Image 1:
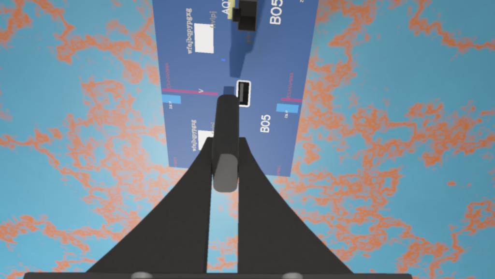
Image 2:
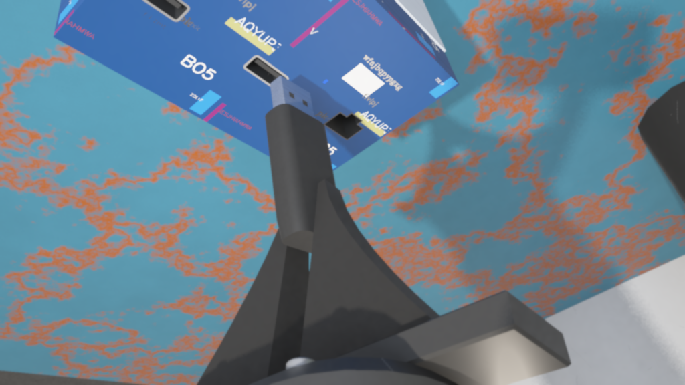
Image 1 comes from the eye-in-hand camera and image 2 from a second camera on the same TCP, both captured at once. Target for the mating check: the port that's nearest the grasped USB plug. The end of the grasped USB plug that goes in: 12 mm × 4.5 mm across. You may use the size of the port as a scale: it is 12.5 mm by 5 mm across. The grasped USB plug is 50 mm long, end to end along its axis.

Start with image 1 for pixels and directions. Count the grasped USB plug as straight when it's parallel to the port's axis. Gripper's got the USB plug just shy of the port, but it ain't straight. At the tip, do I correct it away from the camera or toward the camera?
Toward

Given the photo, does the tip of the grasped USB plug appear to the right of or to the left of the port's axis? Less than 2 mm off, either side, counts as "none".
left

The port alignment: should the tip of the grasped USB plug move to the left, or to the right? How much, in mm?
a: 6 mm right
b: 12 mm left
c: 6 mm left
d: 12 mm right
a

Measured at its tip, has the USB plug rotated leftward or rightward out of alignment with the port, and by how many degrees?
Leftward, 4°

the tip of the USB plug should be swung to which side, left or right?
right

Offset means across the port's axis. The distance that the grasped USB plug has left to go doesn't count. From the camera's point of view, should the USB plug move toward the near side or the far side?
Toward the far side.

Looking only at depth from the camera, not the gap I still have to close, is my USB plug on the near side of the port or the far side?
It's on the near side.
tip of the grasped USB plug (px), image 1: (229, 98)
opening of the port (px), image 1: (243, 93)
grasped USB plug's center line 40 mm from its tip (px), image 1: (226, 156)
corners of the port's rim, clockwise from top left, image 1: (238, 81), (249, 82), (248, 105), (237, 104)
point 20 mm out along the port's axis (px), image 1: (239, 119)
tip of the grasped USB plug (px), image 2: (290, 88)
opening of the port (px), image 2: (266, 72)
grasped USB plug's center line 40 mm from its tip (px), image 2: (308, 209)
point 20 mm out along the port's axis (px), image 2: (273, 121)
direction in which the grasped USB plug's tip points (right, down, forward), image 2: [-0.16, -0.85, 0.51]
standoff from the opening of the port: 9 mm
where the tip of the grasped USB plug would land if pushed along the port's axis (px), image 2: (286, 66)
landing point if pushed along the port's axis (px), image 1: (231, 87)

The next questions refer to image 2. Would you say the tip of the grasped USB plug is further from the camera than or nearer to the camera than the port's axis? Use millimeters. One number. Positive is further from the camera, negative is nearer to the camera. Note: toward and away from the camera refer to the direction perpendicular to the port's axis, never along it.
-1

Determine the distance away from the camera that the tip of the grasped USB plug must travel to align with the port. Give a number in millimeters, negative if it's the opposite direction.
1
